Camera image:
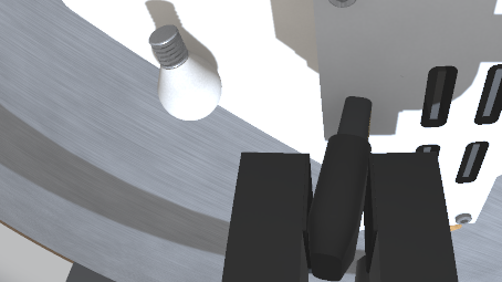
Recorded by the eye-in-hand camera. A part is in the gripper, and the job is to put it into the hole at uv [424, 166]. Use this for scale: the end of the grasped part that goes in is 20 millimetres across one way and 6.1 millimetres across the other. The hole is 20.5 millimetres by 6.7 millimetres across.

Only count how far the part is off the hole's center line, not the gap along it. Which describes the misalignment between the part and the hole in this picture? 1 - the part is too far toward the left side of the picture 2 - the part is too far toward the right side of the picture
1

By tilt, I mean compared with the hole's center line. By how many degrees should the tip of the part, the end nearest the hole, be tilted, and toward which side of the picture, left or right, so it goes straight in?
11° to the left

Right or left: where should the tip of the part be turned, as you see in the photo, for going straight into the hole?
left

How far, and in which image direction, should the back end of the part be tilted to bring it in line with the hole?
11° to the right

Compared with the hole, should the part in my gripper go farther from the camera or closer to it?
It should go farther from the camera.

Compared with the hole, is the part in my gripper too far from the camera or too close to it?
It's too close to the camera.
